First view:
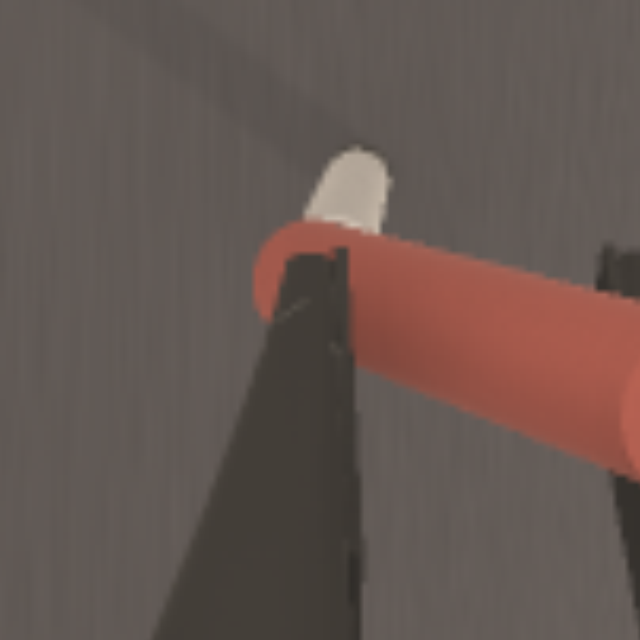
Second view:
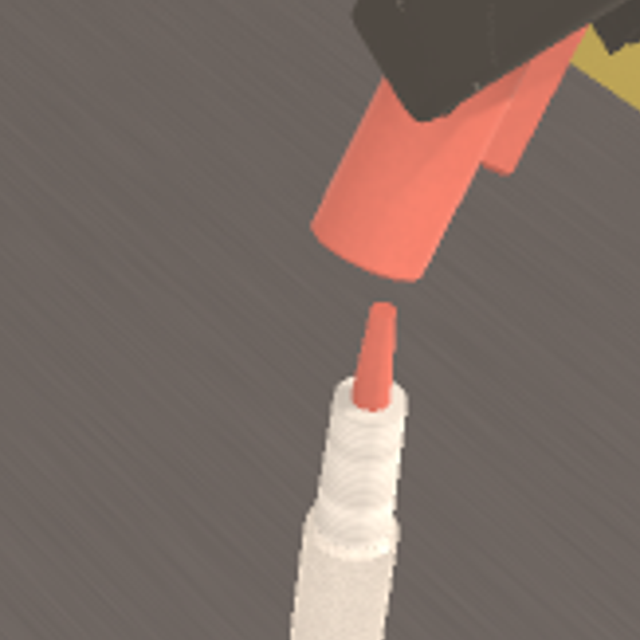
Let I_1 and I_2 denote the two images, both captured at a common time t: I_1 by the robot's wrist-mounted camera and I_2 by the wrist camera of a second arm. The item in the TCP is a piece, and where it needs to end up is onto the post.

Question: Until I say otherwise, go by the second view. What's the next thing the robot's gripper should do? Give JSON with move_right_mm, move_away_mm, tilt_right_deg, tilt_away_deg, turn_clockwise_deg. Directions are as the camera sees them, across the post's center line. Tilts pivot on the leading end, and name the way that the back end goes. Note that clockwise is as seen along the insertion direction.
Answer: {"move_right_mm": 2.0, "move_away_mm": -1.4, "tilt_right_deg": -18, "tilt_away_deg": -22, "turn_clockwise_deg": 0}
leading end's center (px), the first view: (307, 279)
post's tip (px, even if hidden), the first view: (316, 301)
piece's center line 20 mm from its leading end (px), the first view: (435, 322)
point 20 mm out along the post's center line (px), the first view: (297, 355)
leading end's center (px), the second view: (364, 252)
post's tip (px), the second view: (383, 309)
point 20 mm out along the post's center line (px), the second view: (415, 89)
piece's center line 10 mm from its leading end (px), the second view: (424, 134)
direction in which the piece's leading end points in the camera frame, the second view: [-0.38, 0.84, 0.38]
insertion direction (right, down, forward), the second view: [-0.01, 0.74, 0.67]
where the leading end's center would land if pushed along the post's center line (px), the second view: (358, 295)
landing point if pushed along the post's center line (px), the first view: (311, 271)
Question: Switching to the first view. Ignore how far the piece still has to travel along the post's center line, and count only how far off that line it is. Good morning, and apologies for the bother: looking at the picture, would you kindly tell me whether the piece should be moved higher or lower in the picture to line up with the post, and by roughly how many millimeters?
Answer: Lower, by 2.4 mm
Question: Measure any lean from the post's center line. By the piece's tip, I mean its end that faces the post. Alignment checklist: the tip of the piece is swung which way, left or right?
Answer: left
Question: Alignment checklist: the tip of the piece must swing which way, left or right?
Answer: right
